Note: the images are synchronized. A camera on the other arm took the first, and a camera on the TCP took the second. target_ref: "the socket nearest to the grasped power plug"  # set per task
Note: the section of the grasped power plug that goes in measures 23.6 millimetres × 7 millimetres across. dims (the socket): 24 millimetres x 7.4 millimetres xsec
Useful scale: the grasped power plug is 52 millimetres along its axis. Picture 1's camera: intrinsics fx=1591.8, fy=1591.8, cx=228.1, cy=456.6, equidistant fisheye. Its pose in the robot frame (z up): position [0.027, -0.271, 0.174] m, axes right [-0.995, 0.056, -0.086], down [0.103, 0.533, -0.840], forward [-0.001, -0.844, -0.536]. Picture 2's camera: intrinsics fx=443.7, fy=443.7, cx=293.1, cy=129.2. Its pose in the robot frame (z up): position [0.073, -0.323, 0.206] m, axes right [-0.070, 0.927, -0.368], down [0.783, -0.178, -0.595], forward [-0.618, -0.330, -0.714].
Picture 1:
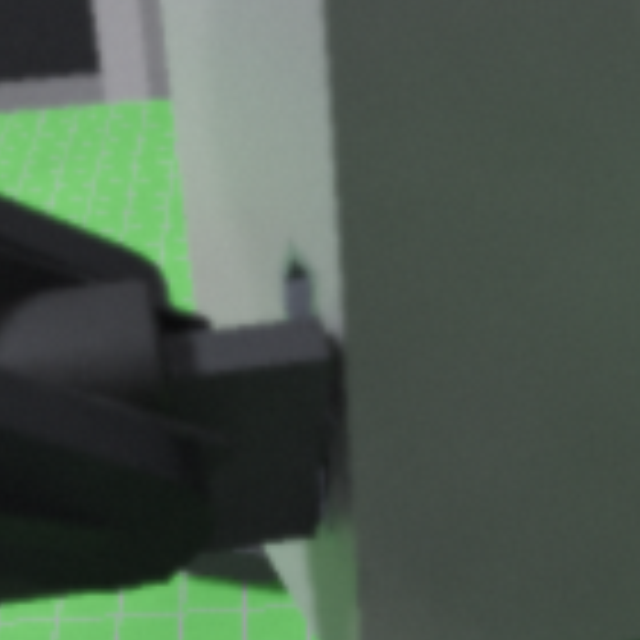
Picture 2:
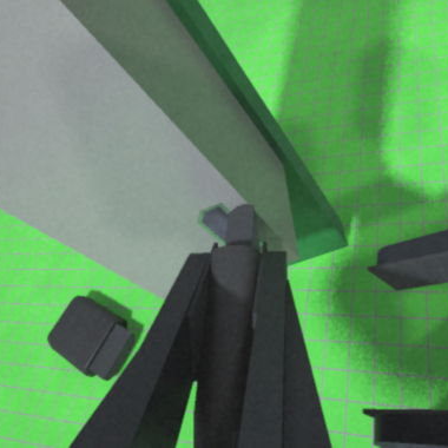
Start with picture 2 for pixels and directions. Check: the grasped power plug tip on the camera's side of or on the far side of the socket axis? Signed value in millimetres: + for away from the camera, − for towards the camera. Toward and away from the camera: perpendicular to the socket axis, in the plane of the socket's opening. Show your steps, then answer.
Picture 2: tip at (244, 228), socket at (228, 230)
Picture 1: tip at (316, 420), socket at (306, 388)
Let g be the gap along the axis, d the offset away from picture 2's camera, and s the offset to the right in picture 2
s ≈ 4.5 mm
In picture 2 it looks -0.3 mm out along the axis: 0.86 g + 0.52 d - 0.01 s = -0.3
In picture 1 it looks 2.7 mm across the axis (down is positive): 0.55 d + 0.83 s = 2.7
Solving: g = 0.8 mm, d = -1.9 mm
Answer: -1.9
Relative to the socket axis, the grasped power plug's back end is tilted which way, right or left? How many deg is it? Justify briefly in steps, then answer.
Tip at (244, 228)
30 mm back along its center line: (236, 343)
If it were straight, that would be at (254, 341)
The difference has a component of 18.3 px left
At about 4.38 px/mm, that's 18.3 / 4.38 = 4.2 mm
Its back end leans asin(4.2 / 30) = 8° that way, so its tip points right
Answer: Left, 8°
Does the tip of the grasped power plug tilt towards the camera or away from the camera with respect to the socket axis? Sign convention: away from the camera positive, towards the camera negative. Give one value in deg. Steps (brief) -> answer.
Tip at (244, 228)
30 mm back along its center line: (236, 343)
If it were straight, that would be at (254, 341)
The difference has a component of 1.5 px away from the camera
At about 1.5 px/mm, that's 1.5 / 1.5 = 1.0 mm
Its back end leans asin(1.0 / 30) = 2° that way, so its tip points towards the camera
Answer: -2
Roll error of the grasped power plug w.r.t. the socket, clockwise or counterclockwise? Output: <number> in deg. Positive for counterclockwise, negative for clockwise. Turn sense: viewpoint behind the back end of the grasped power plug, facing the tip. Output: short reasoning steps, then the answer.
Across its tip, its midline runs from (232, 228) to (257, 227)
Matched to the socket, that would run from (233, 230) to (256, 225)
So it's rolled about 21° clockwise
Answer: -21
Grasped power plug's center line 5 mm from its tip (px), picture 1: (255, 428)
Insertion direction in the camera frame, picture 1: [0.95, -0.23, 0.20]
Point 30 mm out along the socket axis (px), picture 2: (235, 342)
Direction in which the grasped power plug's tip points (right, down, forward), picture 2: [-0.01, -0.74, 0.67]
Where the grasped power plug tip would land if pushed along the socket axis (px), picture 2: (244, 225)
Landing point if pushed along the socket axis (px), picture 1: (325, 418)
